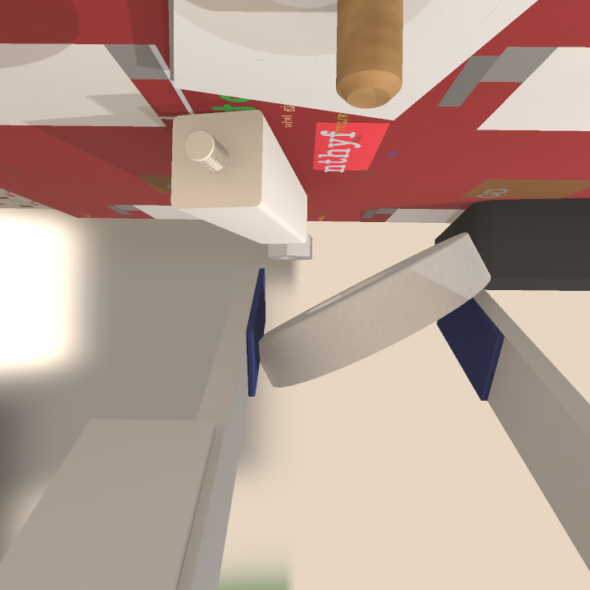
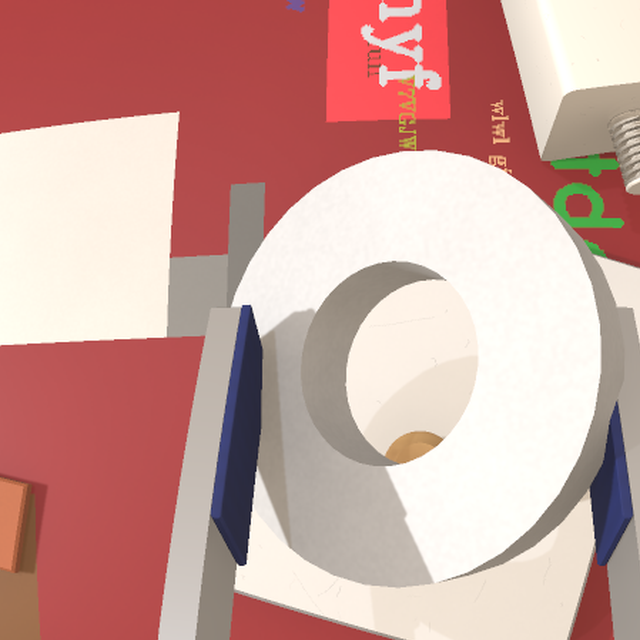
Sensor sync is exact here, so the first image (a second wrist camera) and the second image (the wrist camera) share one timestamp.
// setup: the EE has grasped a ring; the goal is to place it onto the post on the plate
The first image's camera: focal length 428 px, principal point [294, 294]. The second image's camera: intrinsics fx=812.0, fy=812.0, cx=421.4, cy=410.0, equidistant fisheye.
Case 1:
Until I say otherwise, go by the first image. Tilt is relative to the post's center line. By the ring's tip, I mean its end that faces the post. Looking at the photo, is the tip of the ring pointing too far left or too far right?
It's pointing too far left.
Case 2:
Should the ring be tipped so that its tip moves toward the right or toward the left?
Its tip should move toward the right.
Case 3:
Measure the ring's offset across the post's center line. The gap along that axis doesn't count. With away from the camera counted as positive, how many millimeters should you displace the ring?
-10 mm
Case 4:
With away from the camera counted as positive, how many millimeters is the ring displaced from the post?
10 mm
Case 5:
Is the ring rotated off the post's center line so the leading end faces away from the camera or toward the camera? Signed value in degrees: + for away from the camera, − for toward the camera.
-5
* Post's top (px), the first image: [368, 98]
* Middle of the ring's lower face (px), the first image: [354, 288]
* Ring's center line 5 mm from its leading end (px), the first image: [365, 310]
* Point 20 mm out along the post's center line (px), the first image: [367, 207]
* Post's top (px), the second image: [419, 467]
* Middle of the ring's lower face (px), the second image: [424, 372]
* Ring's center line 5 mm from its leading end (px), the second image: [403, 367]
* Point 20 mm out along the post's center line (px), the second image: [419, 465]
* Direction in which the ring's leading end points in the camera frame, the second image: [0.48, 0.08, 0.87]
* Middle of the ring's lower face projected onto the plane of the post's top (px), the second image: [424, 401]
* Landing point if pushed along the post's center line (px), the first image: [356, 123]
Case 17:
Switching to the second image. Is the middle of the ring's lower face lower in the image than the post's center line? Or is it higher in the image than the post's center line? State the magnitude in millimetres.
10 mm higher
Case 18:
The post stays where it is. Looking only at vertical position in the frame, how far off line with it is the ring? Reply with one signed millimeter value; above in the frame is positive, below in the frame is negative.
+10 mm
